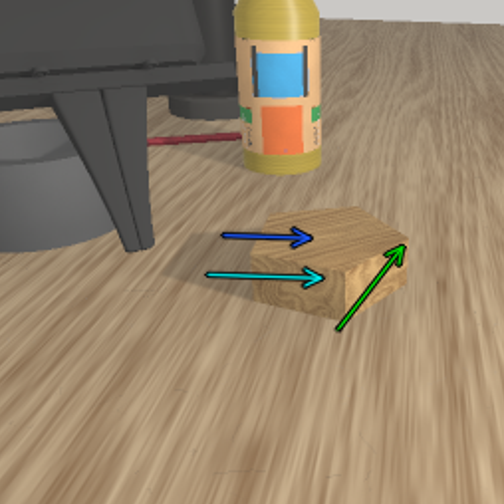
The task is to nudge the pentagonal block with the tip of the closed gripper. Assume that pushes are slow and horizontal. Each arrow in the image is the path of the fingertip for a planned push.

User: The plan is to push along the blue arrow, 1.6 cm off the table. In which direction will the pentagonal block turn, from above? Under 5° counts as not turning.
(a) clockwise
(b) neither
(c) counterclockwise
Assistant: a
